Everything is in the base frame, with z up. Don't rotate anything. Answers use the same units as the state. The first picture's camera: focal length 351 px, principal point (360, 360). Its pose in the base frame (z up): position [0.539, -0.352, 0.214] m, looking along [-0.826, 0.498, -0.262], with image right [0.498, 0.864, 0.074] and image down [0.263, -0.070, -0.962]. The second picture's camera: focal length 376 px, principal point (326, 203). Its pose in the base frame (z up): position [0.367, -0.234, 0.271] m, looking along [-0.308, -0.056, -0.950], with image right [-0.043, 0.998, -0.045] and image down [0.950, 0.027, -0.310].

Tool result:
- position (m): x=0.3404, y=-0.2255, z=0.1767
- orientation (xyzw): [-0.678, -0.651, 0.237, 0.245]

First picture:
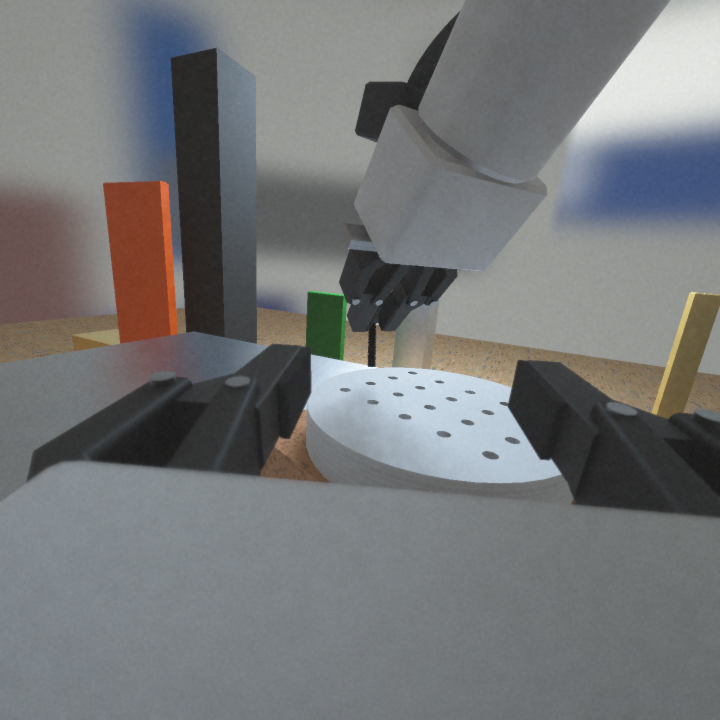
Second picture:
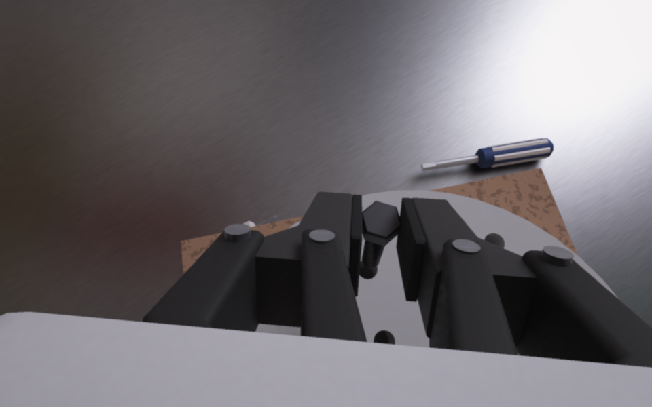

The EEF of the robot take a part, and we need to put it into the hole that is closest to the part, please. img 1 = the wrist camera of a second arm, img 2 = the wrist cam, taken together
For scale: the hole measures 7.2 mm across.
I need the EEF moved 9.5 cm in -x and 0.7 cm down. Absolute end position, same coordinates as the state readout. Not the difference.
x=0.2454, y=-0.2255, z=0.1697
